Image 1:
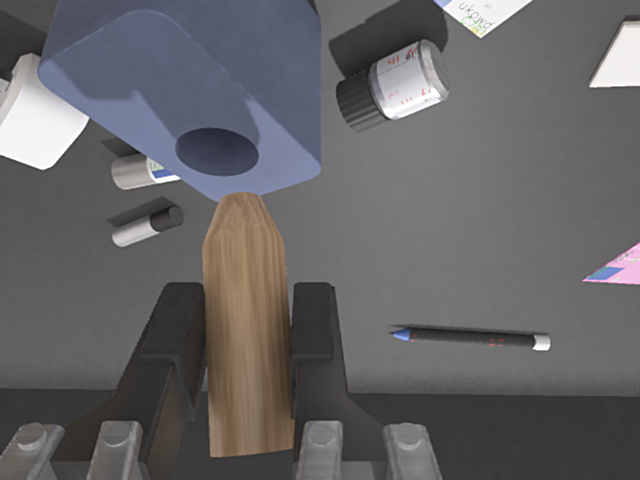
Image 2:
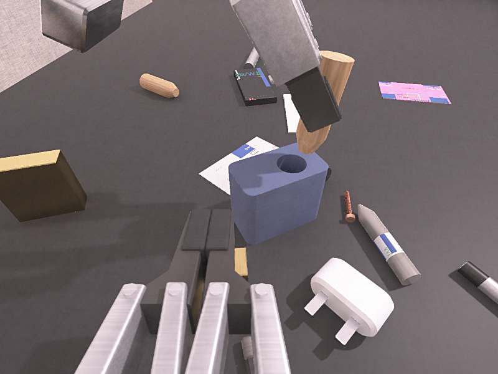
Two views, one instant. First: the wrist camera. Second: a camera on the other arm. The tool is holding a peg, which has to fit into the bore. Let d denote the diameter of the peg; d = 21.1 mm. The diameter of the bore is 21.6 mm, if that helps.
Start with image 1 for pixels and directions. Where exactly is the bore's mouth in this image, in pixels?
(217, 153)

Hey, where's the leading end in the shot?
(240, 200)

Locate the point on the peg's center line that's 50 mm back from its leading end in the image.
(252, 392)

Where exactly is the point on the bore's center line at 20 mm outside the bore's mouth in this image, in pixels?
(210, 221)

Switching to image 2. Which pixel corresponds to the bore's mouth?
(291, 163)

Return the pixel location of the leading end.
(305, 150)

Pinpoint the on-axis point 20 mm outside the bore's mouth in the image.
(294, 140)

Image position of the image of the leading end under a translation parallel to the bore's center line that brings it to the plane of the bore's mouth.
(304, 159)

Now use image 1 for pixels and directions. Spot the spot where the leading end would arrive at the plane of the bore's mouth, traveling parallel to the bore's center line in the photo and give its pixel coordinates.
(242, 173)

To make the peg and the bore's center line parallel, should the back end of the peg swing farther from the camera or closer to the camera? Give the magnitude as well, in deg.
closer, 8°

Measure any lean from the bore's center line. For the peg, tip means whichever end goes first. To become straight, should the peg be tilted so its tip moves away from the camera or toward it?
It should be tilted so its tip moves away from the camera.

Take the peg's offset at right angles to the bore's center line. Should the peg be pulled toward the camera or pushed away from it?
pulled

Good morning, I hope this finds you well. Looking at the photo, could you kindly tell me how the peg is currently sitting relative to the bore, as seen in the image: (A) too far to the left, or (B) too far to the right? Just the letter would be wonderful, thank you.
B

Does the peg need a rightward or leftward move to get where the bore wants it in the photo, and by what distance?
Leftward, 7.1 mm

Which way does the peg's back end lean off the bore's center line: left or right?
right

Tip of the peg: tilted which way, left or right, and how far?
7° to the left
